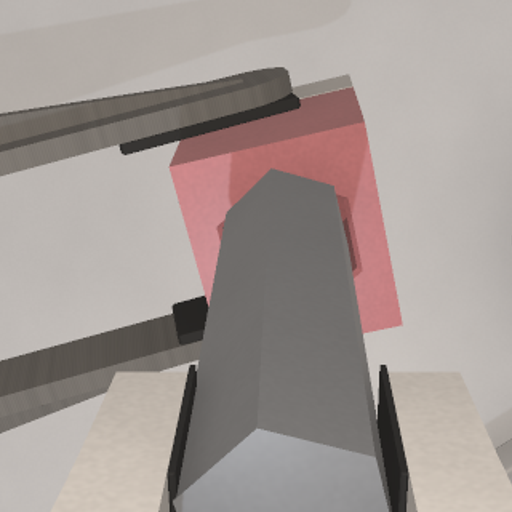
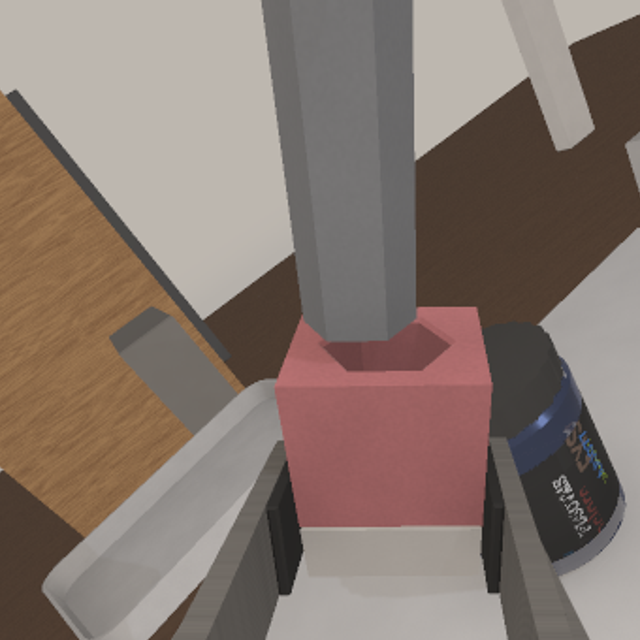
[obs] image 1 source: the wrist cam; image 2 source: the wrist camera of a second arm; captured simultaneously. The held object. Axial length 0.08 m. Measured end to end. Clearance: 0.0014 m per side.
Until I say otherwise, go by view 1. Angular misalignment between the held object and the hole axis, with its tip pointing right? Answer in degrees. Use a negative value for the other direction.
0
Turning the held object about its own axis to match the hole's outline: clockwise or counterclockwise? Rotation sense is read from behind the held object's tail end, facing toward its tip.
clockwise
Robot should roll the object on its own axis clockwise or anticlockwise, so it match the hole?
clockwise
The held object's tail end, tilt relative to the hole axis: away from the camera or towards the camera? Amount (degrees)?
0°
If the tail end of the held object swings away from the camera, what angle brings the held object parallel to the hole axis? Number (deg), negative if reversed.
0
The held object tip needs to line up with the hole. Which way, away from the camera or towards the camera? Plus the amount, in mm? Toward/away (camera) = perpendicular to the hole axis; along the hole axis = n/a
4.5 mm away
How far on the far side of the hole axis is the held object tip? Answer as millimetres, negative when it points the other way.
-4.5
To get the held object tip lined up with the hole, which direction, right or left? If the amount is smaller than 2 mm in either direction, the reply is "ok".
ok
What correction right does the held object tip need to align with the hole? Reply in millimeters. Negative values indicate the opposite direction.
0.4
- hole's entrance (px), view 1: (290, 249)
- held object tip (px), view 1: (287, 229)
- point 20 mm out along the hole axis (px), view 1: (290, 294)
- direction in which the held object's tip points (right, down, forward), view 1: [0.00, -0.47, 0.88]
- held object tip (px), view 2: (360, 319)
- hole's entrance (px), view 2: (387, 342)
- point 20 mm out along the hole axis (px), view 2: (381, 225)
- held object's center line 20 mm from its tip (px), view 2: (351, 197)
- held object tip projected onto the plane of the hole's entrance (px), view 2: (361, 341)
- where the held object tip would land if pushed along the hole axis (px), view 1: (287, 221)
